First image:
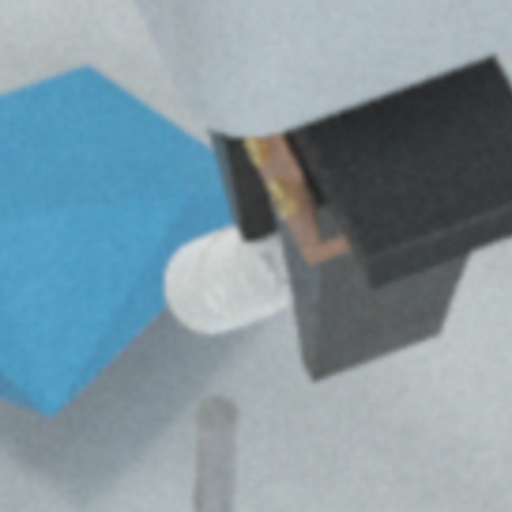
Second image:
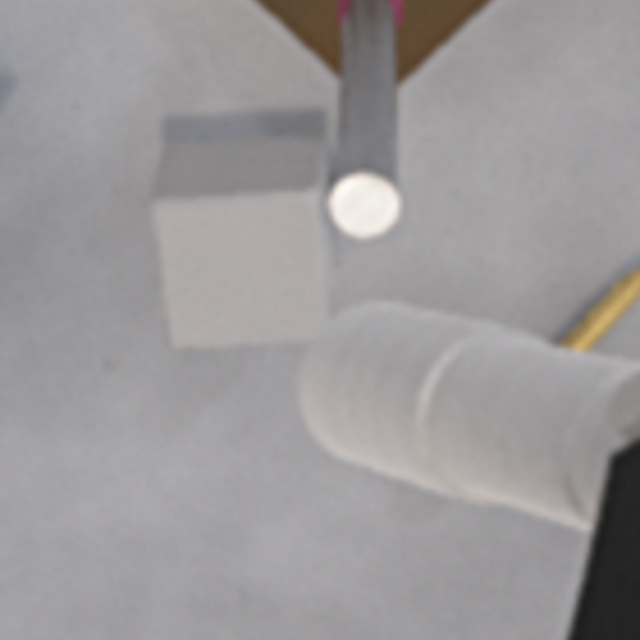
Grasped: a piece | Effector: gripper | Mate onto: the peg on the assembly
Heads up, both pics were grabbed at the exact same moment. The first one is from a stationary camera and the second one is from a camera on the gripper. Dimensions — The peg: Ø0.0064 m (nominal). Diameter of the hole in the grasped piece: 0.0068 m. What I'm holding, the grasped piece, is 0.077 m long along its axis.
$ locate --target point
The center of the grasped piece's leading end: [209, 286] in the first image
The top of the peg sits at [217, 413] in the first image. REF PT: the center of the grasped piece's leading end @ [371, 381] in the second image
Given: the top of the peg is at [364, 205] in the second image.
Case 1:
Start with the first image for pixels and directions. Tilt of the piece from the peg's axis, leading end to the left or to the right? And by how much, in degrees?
14° left
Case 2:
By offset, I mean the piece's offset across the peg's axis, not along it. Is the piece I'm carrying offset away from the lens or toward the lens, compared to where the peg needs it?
It's offset toward the lens.
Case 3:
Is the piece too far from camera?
No
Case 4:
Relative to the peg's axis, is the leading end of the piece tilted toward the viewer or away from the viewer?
Away
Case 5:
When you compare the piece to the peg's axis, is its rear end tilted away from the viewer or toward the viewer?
Toward
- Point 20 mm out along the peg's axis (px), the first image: [219, 333]
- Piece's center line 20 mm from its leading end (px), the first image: [244, 273]
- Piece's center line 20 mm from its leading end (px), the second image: [495, 415]
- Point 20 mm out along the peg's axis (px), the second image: [360, 298]
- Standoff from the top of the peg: 32 mm
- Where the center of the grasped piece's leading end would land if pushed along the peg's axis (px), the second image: [375, 219]
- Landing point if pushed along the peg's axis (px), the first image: [206, 417]
